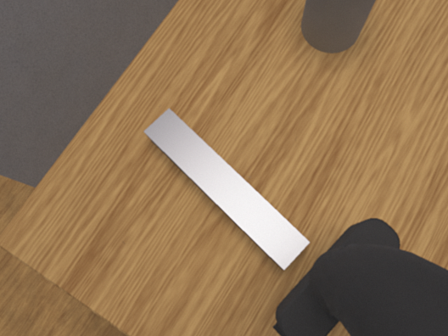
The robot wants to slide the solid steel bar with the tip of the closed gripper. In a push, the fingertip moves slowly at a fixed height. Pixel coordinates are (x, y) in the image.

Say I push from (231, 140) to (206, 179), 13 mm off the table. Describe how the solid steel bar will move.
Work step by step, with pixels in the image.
In the image, it goes mostly down.
The center of mass is at (224, 188).
The push's line passes left of the center of mass.
Pushing down, left of the center of mass, turns it counterclockwise.
Answer: It slides, and turns counterclockwise by about 15° (seen from above).
